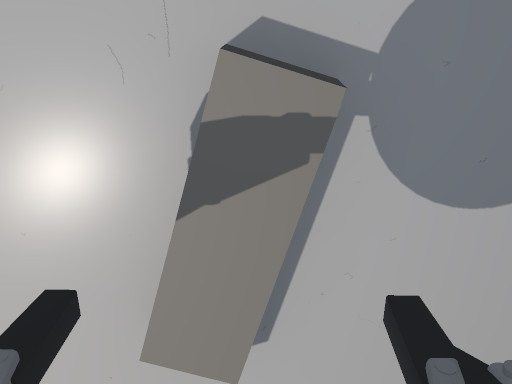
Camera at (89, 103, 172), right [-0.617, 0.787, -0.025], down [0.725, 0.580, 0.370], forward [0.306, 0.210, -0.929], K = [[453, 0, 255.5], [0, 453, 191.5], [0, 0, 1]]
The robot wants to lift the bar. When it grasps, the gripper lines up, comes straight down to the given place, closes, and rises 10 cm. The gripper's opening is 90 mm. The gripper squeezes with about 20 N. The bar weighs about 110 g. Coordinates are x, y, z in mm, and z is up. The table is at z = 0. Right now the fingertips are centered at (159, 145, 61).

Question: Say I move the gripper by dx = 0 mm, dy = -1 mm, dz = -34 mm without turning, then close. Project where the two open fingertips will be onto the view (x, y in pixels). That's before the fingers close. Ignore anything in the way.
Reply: (113, 245) and (361, 249)

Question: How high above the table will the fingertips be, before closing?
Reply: 27 mm

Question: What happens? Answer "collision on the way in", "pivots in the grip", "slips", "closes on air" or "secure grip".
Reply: closes on air
